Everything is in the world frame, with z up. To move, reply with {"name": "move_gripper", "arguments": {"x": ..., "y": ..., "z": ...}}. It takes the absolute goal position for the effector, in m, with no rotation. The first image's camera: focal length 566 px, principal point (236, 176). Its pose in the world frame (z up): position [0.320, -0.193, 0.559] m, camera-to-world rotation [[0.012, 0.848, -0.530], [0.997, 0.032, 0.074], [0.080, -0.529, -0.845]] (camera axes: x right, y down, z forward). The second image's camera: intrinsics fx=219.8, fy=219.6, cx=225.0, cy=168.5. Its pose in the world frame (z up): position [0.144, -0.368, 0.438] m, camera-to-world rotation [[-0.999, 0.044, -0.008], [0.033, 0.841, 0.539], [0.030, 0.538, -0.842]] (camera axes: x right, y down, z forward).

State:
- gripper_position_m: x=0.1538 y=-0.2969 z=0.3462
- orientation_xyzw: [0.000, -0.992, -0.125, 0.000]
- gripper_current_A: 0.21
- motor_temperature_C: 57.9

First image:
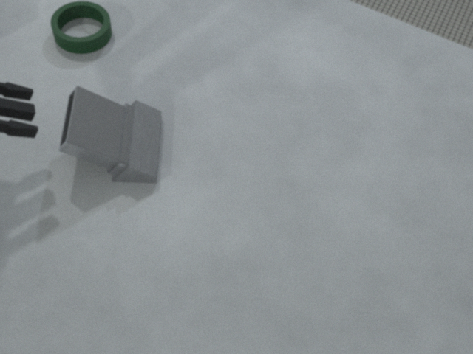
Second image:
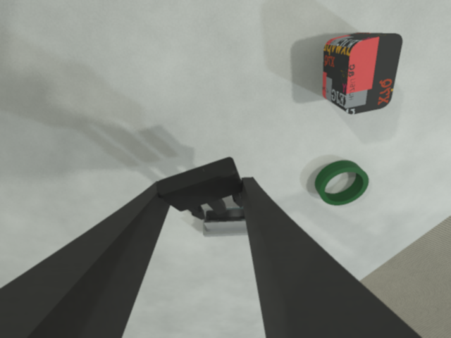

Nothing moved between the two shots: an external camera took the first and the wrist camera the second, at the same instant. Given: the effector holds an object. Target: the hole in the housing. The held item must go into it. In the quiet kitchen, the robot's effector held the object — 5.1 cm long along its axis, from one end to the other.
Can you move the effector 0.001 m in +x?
{"name": "move_gripper", "arguments": {"x": 0.1548, "y": -0.2969, "z": 0.3462}}
